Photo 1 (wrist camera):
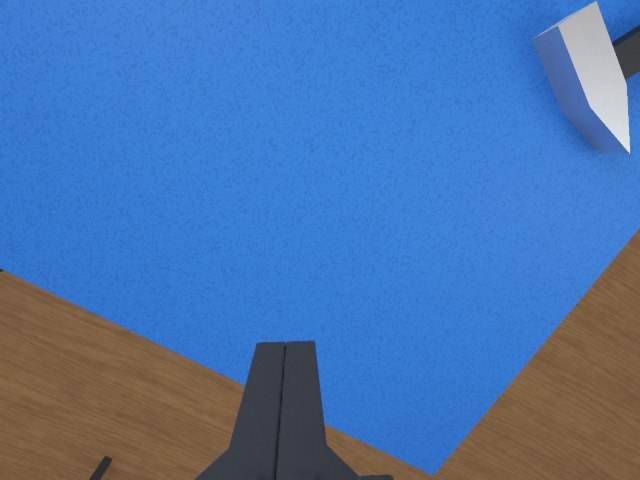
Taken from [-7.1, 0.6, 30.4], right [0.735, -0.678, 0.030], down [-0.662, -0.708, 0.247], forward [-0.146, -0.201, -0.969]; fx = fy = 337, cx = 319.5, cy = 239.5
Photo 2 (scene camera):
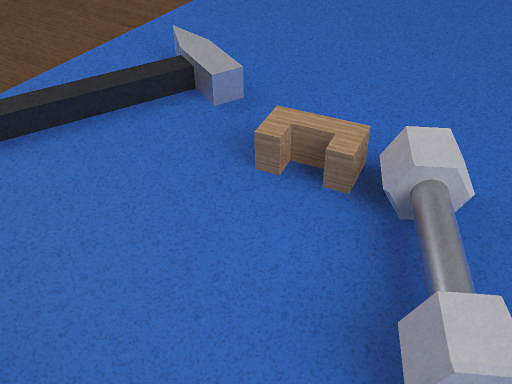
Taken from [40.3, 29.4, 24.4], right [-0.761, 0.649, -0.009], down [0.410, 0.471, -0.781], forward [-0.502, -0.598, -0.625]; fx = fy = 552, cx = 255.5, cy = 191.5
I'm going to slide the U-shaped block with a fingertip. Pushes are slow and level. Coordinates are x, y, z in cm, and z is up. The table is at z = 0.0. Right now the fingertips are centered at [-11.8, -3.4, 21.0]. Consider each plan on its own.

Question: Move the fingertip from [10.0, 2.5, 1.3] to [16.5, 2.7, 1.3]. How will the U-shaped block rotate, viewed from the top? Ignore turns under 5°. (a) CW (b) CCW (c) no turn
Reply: b

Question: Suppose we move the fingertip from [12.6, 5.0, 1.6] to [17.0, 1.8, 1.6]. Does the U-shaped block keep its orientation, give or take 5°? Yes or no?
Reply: No

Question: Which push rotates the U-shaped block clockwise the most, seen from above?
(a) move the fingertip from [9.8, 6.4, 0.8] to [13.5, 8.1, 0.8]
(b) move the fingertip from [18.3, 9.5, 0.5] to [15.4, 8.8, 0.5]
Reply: (a)

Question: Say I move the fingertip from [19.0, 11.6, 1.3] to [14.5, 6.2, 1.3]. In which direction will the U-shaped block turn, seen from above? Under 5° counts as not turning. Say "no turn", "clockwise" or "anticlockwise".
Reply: anticlockwise
